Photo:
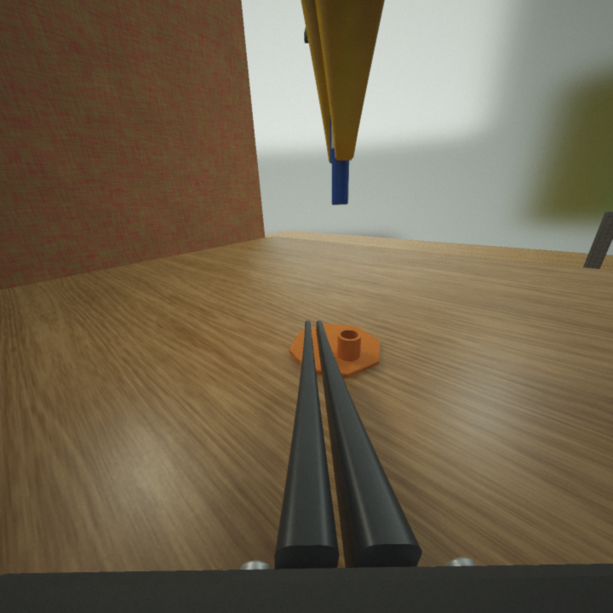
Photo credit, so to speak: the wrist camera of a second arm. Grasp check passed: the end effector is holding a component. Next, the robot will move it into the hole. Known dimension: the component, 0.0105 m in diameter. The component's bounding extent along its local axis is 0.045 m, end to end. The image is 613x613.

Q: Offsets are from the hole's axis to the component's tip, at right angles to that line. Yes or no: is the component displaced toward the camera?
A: No
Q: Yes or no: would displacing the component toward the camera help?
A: Yes
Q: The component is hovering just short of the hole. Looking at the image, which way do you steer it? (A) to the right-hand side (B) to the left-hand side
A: A
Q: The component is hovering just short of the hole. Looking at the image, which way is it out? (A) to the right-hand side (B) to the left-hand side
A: B
